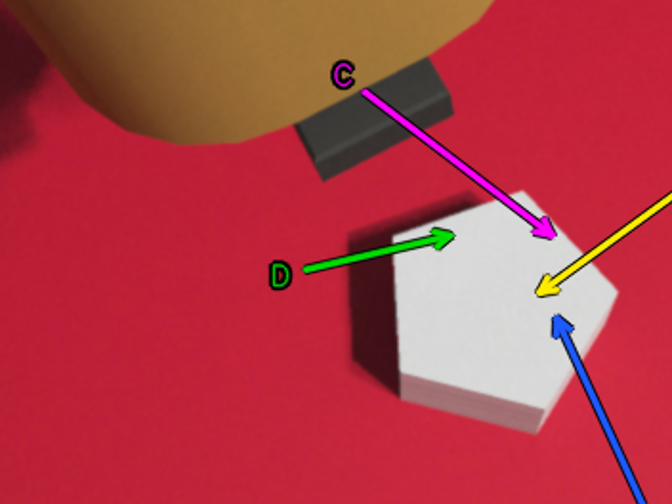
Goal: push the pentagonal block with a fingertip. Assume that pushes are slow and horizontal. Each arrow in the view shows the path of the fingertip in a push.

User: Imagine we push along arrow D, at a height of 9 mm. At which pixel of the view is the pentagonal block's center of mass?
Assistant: (492, 314)

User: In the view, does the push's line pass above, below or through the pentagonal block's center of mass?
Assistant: Above it

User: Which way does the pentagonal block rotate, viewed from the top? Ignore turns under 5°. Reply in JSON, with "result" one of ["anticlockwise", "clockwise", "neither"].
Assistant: {"result": "clockwise"}
